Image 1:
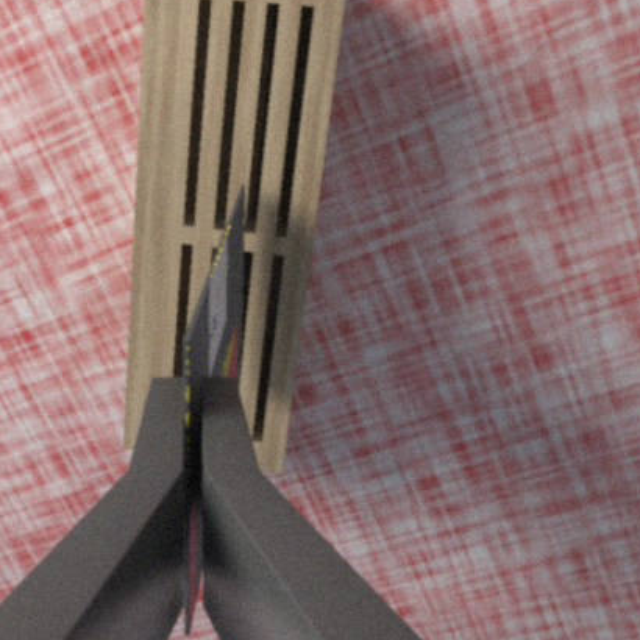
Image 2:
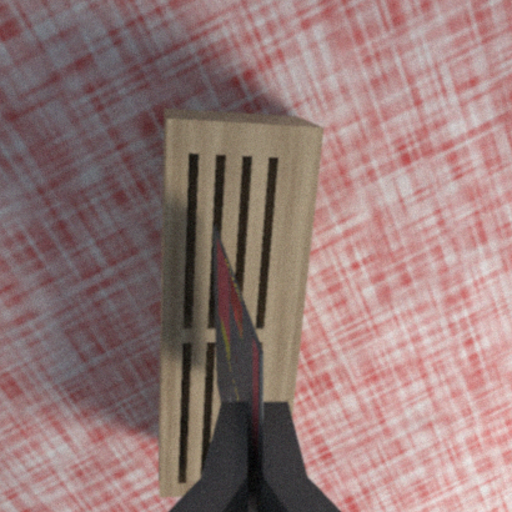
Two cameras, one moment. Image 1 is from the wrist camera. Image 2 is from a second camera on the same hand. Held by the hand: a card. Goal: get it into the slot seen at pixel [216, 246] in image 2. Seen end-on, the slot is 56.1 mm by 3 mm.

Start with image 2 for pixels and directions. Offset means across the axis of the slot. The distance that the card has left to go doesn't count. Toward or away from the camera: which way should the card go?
Toward the camera
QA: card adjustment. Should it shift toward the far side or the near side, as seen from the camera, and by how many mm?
Near side, 18.6 mm
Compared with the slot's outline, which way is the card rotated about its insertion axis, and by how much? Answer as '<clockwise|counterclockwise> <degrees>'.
counterclockwise 4
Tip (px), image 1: (241, 286)
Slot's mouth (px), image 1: (238, 348)
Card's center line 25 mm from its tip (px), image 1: (230, 328)
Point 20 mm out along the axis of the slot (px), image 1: (229, 385)
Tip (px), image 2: (216, 307)
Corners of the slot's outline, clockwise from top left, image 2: (215, 154), (226, 154), (216, 328), (207, 328)
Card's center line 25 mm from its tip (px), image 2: (224, 341)
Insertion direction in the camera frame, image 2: [-0.16, -0.36, 0.92]
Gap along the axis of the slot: 2.9 mm
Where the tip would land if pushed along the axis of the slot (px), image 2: (215, 304)
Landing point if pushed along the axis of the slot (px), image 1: (242, 282)
